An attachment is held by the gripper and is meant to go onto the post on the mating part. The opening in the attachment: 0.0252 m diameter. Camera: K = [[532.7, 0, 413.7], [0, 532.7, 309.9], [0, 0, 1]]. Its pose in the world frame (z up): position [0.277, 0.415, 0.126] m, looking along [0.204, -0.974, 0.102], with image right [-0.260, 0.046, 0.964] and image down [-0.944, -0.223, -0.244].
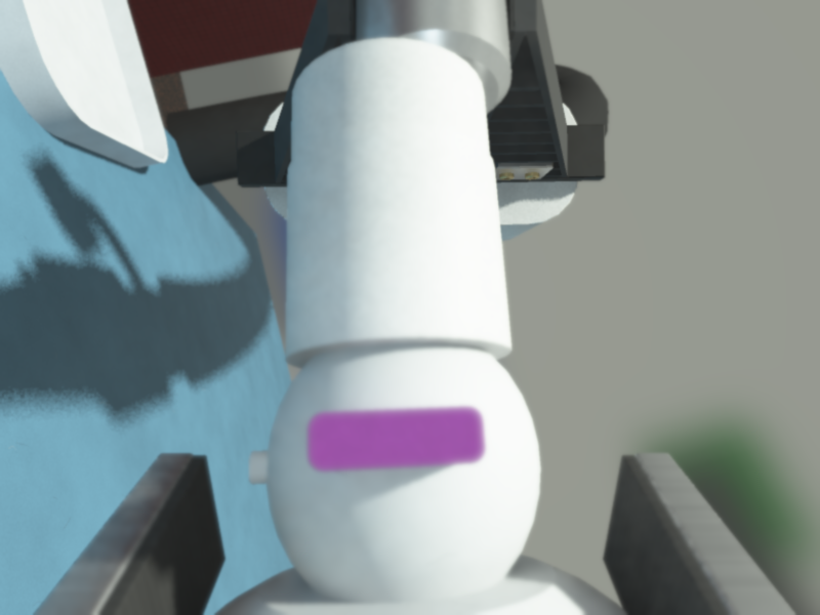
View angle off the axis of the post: 55 degrees
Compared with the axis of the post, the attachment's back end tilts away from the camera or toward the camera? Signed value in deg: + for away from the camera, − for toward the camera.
-1
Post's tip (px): [433, 97]
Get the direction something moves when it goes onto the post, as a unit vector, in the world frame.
[0.97, 0.00, 0.24]
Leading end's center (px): [388, 106]
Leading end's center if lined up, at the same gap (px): [433, 105]
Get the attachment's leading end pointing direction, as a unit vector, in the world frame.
[0.98, -0.02, 0.21]
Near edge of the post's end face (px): [435, 52]
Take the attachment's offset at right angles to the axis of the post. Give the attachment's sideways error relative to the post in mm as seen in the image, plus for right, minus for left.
-7.1 mm
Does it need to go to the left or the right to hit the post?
right
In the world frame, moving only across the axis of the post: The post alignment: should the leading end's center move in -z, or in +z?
+z
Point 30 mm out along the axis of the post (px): [439, 279]
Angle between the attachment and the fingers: 53 degrees
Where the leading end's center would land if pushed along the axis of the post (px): [388, 98]
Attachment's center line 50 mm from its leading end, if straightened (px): [392, 430]
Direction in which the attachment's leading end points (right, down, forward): [-0.05, -0.97, 0.24]
